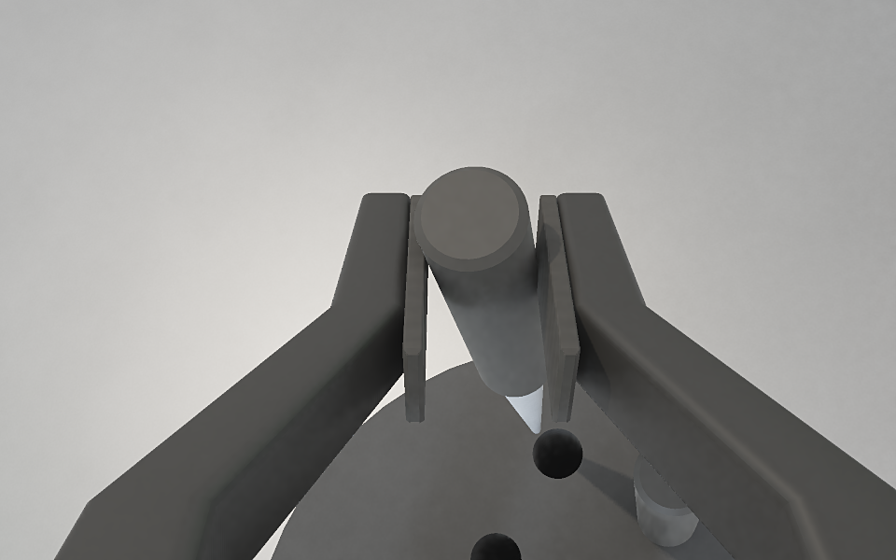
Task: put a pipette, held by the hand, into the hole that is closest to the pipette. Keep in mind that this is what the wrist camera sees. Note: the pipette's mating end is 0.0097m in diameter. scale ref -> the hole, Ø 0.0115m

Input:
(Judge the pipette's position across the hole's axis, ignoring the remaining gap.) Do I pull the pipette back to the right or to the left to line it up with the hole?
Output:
right
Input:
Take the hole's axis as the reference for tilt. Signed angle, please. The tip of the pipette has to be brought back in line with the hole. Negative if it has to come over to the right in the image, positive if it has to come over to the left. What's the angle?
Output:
-3°
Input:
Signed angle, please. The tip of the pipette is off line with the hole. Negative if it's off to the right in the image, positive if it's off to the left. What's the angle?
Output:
3°
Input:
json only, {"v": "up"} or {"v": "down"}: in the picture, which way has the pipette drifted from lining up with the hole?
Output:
{"v": "up"}
